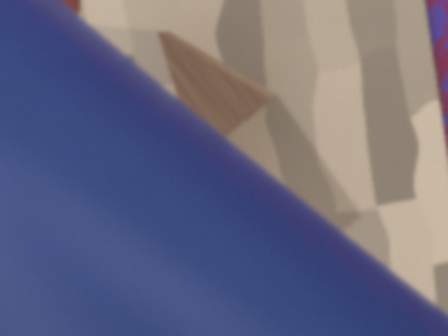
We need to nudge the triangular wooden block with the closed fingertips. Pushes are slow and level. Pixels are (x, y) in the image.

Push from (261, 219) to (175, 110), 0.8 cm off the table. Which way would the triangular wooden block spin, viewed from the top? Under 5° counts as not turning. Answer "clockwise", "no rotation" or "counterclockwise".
clockwise
